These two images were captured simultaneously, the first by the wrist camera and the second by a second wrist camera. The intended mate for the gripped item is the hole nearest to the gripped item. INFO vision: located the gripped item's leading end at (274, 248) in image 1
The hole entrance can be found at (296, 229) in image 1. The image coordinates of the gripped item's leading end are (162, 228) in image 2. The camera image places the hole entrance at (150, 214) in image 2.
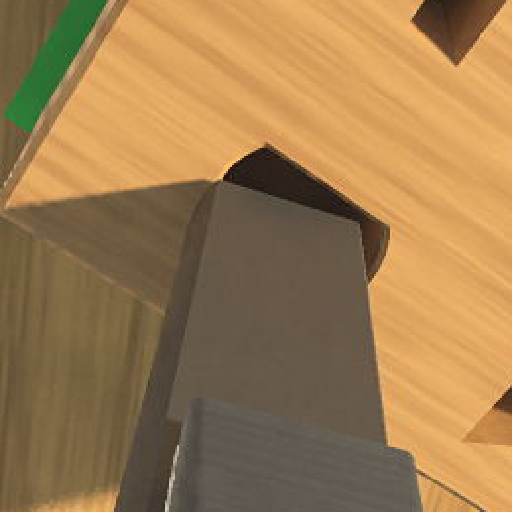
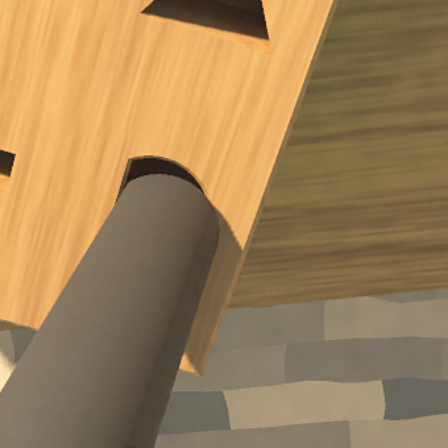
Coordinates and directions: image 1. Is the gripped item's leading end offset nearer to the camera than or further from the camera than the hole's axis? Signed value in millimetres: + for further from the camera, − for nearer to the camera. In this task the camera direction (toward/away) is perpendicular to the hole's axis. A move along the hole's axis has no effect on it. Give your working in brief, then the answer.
Image 1: tip at (274, 248), hole at (296, 229)
Image 2: tip at (162, 228), hole at (150, 214)
Let g be the gap along the axis, d the offset away from image 1's camera, and s the offset to the right in image 1
s ≈ -3.4 mm
In image 1 it looks 3.3 mm out along the axis: 0.39 g + 0.92 d + 0.02 s = 3.3
In image 2 it looks 2.9 mm out along the axis: 0.39 g - 0.41 d - 0.83 s = 2.9
Solving: g = 2.8 mm, d = 2.5 mm
Answer: 2.5
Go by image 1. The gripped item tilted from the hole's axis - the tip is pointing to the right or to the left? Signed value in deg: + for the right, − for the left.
-1
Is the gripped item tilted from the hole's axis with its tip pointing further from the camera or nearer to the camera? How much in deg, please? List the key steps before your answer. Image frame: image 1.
If it were straight, the gripped item would be seen about 24° from end-on
It's seen about 17° from end-on
Its tail end leans 24 - 17 = 7° nearer to the camera, so its tip points further from the camera
Answer: 7° further
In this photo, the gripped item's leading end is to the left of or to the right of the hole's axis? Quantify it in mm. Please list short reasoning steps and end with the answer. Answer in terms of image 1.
Tip at (274, 248), hole at (296, 229)
Gap along the axis ≈ 2.8 mm
Pushed straight in, it lands at (274, 241)
Its miss has a component of 20.2 px to the left
Scale that way ≈ 5.87 px/mm
Offset = 20.2 / 5.87 = 3.4 mm
Answer: 3.4 mm left
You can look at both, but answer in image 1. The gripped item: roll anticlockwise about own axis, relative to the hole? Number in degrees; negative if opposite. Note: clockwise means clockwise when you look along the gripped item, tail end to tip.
18
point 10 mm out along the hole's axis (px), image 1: (294, 253)
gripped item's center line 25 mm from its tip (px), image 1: (271, 296)
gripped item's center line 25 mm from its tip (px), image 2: (142, 271)
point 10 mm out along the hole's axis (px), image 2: (147, 229)
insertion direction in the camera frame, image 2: [0.00, -0.39, 0.92]
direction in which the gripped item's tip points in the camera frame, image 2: [0.12, -0.40, 0.91]
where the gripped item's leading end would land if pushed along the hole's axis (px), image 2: (163, 223)
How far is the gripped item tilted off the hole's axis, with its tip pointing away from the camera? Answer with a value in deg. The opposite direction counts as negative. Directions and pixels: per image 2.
-2
